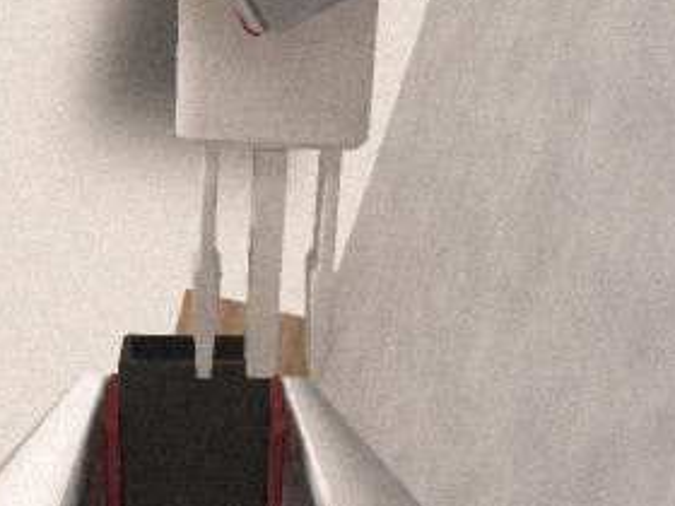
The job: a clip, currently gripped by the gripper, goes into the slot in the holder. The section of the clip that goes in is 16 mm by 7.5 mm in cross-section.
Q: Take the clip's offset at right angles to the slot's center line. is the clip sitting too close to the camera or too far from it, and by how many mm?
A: too close to the camera, 14.9 mm
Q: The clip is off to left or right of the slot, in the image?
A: Right
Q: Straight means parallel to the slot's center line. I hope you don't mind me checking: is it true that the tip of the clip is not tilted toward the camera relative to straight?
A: Yes
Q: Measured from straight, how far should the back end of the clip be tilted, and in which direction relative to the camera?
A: 5°, away from the camera
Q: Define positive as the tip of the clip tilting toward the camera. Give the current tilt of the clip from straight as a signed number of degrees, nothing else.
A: -5
